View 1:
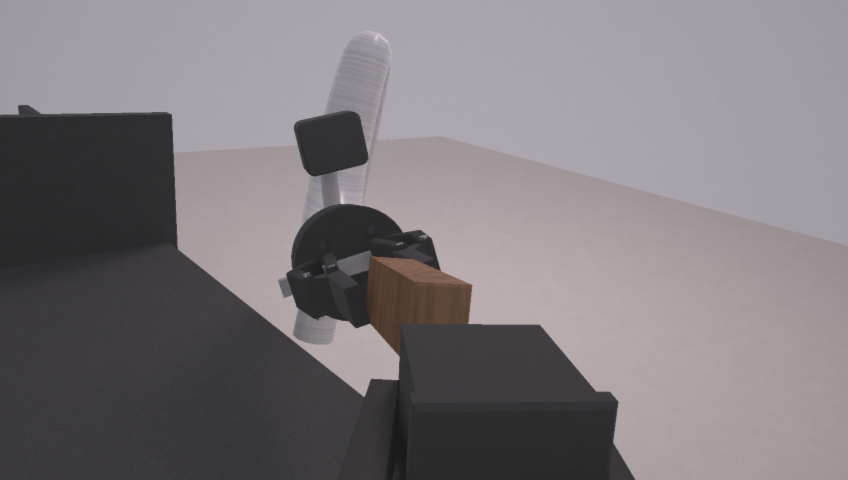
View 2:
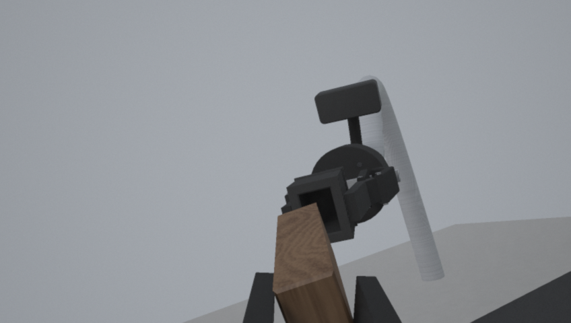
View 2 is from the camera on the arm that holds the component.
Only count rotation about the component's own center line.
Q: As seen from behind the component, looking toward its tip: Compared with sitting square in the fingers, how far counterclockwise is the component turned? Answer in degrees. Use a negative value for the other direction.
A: 21.8
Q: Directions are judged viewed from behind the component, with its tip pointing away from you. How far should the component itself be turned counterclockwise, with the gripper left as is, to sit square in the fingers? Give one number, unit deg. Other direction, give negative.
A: -21.8
